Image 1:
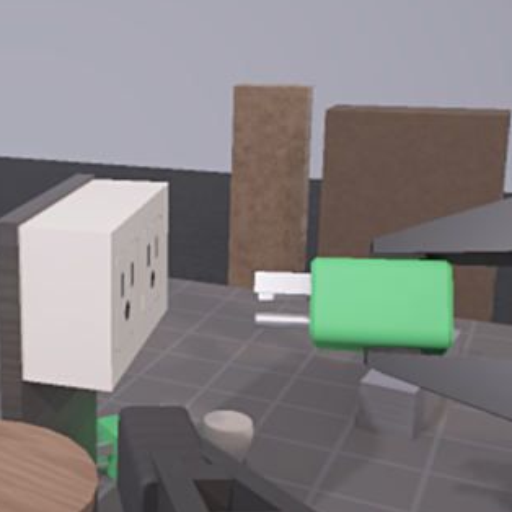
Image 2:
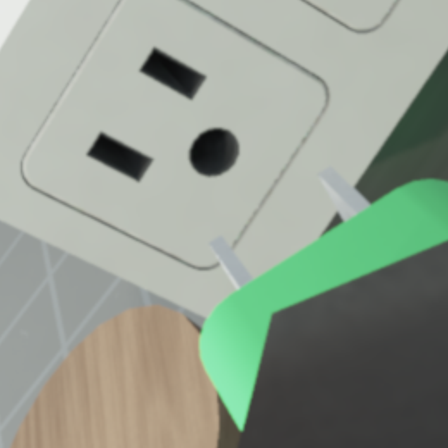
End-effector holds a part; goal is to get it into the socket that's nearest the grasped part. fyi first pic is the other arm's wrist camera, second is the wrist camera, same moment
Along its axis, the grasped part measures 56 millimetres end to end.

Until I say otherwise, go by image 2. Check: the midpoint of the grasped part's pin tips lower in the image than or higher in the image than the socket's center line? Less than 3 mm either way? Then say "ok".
ok
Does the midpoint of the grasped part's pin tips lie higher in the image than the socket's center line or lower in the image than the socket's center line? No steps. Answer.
higher
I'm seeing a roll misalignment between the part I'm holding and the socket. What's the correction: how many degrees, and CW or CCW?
27° CCW
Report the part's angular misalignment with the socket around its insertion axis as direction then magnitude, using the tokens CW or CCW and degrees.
CW 27
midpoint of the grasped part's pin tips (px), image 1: (256, 301)
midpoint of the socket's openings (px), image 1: (127, 294)
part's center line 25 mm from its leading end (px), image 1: (338, 305)
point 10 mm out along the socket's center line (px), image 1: (156, 296)
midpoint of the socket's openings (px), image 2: (178, 133)
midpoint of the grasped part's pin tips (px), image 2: (304, 265)
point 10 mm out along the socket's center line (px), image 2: (202, 162)
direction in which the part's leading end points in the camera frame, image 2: [-0.21, -0.35, 0.91]
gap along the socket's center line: 42.3 mm
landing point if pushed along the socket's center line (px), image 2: (180, 119)
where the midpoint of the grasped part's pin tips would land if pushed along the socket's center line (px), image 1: (128, 290)
